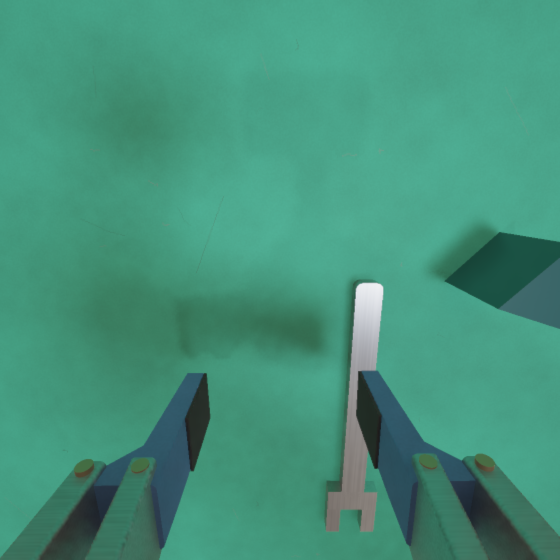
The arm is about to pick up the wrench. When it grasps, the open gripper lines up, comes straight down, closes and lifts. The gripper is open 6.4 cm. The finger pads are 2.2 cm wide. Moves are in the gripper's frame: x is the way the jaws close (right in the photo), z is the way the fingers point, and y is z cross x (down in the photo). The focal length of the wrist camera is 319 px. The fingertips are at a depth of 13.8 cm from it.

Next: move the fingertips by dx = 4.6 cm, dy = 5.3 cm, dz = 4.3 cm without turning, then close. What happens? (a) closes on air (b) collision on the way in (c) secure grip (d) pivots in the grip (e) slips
c

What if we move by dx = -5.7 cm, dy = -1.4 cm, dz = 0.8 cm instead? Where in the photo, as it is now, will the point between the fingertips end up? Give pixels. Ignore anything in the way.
(155, 358)

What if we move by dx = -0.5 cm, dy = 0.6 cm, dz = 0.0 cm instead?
(272, 406)

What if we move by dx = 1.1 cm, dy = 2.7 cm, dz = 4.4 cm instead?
(300, 389)
